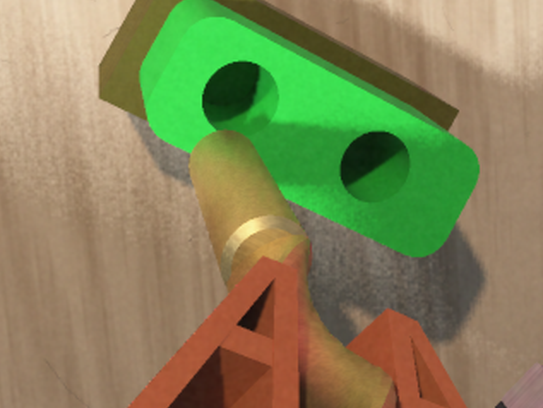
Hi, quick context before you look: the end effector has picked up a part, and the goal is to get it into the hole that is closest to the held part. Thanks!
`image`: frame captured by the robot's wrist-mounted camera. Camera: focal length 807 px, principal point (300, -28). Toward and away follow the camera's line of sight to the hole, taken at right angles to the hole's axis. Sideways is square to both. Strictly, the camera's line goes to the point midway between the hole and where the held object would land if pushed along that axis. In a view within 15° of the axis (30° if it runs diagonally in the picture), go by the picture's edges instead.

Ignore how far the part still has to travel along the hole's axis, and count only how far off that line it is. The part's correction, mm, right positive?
8.5 mm
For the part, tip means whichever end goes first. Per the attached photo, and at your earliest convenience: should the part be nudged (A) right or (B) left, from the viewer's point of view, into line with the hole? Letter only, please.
A
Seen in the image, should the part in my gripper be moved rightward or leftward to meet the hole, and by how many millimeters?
Rightward, 8.5 mm
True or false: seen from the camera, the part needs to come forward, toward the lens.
True
